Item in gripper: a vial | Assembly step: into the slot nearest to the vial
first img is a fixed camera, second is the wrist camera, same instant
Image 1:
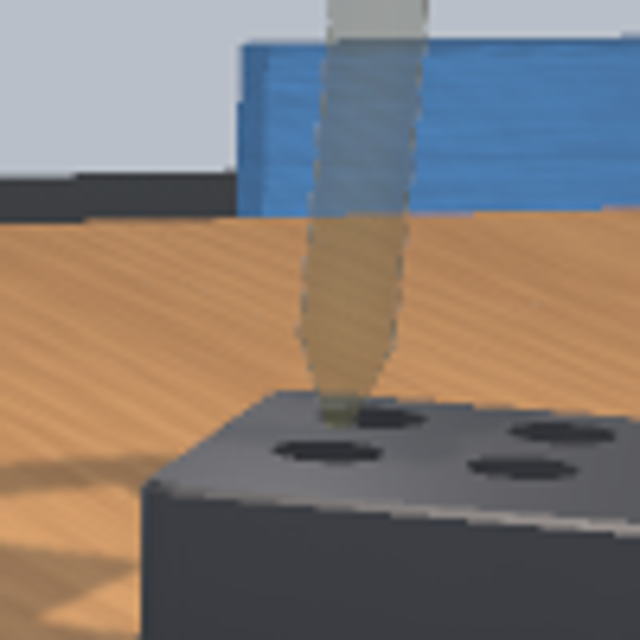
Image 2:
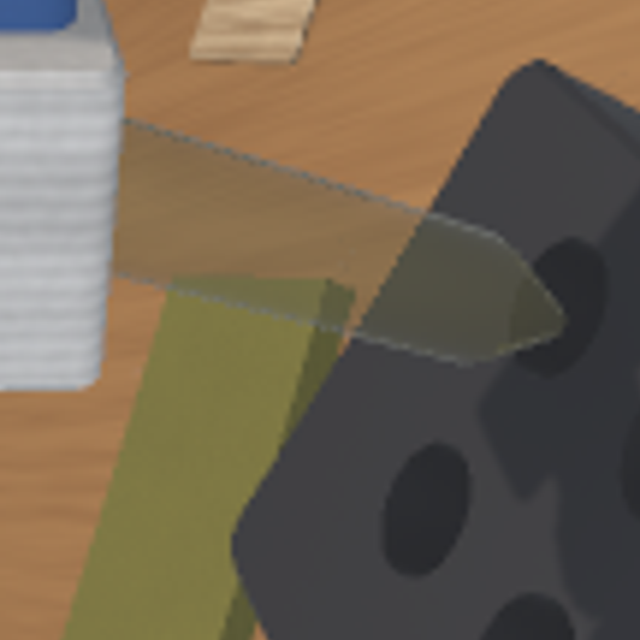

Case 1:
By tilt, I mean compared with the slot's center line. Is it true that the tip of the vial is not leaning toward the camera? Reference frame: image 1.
No
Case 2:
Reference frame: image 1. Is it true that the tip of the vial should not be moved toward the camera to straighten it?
Yes
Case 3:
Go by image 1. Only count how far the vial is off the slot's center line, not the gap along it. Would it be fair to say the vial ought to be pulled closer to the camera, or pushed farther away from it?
pulled
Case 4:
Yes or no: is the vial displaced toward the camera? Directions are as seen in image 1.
No
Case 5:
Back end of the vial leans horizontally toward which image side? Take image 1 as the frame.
Right
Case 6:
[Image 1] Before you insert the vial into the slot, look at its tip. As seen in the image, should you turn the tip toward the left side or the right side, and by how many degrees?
The right side, 3.9 degrees
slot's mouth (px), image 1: (328, 451)
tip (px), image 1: (337, 428)
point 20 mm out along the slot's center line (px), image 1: (334, 223)
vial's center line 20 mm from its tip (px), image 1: (360, 198)
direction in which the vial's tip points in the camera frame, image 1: [-0.11, 0.98, 0.18]
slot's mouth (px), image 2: (557, 307)
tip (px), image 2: (553, 321)
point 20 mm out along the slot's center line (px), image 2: (325, 208)
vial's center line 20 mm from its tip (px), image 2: (332, 256)
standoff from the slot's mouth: 2 mm
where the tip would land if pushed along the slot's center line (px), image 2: (570, 328)
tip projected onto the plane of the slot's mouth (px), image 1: (337, 447)
